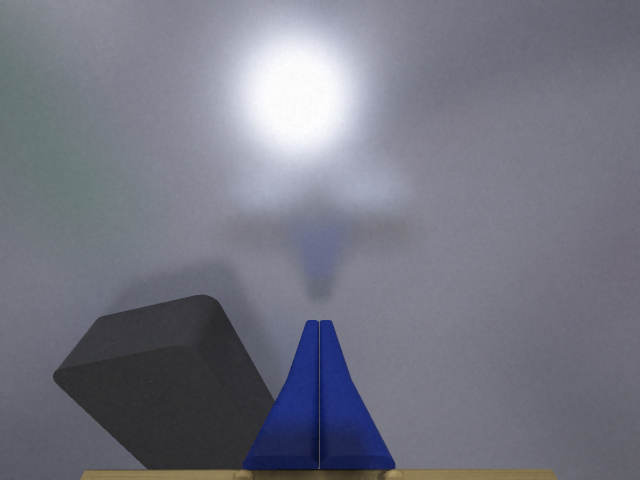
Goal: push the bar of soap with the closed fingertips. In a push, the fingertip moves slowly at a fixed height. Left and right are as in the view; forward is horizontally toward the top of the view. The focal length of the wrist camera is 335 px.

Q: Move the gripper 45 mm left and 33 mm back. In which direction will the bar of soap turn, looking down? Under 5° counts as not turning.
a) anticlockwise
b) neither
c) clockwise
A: b

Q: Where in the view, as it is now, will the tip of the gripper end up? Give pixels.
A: [216, 385]

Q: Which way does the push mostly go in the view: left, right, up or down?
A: left

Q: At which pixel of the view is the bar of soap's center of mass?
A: [187, 399]

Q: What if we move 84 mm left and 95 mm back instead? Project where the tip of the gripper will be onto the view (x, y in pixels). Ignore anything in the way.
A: [161, 460]
